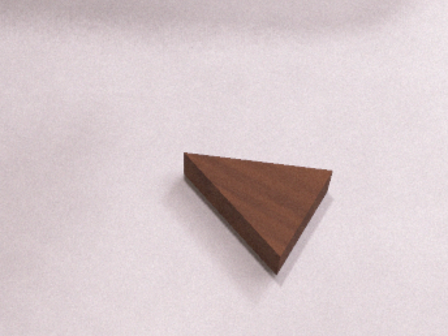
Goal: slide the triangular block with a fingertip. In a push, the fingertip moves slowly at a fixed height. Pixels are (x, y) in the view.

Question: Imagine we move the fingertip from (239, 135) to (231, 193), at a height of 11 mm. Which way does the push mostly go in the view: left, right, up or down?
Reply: down

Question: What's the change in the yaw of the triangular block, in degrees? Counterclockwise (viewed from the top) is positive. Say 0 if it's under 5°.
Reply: 28
